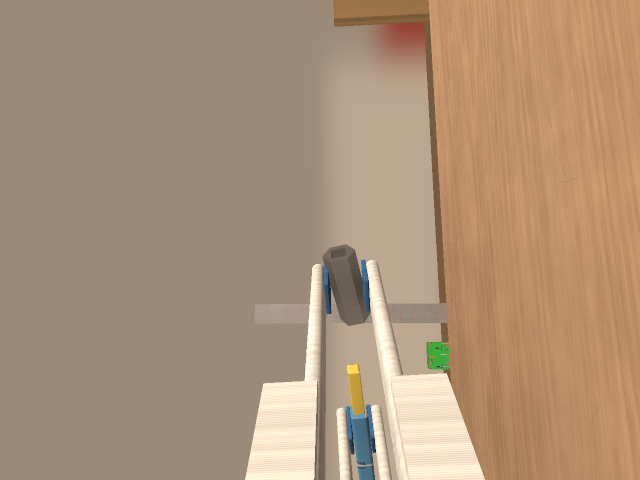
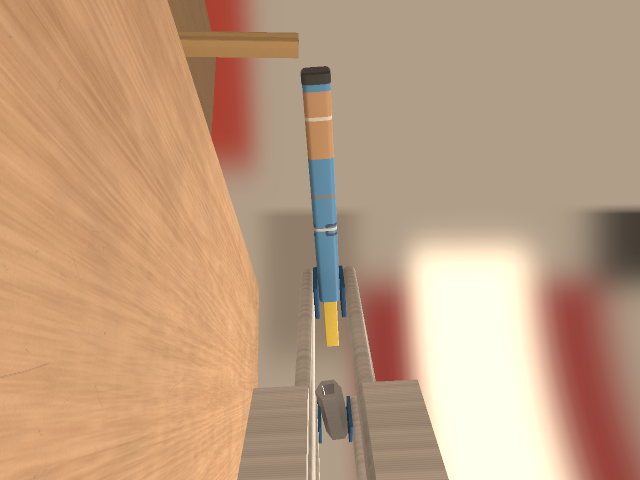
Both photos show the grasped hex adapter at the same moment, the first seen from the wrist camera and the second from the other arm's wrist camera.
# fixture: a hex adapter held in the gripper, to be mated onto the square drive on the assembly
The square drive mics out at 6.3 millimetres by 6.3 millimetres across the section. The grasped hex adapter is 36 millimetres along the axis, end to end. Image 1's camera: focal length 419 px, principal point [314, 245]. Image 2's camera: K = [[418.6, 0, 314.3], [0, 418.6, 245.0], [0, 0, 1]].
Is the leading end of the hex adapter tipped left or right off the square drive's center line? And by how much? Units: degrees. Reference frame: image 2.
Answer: left, 7 degrees
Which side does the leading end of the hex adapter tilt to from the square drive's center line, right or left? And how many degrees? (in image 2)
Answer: left, 7 degrees
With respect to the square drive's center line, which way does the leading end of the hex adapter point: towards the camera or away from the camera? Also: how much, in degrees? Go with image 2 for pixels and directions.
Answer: away, 3 degrees
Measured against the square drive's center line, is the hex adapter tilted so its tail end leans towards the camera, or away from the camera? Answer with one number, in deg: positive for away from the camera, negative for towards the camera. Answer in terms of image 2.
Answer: -3
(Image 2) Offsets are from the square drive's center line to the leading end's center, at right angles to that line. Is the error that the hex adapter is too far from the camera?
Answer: No
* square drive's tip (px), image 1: [353, 367]
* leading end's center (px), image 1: [355, 316]
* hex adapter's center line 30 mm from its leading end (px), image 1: [341, 264]
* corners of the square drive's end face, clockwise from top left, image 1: [348, 364], [358, 363], [358, 371], [348, 371]
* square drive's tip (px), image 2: [332, 342]
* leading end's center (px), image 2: [327, 389]
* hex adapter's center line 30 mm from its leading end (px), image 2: [336, 423]
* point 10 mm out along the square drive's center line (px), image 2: [333, 356]
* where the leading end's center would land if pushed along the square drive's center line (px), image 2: [324, 346]
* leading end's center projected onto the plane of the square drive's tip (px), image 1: [361, 370]
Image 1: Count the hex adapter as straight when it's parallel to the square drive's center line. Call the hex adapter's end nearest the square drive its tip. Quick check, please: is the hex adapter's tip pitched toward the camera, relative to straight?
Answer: No
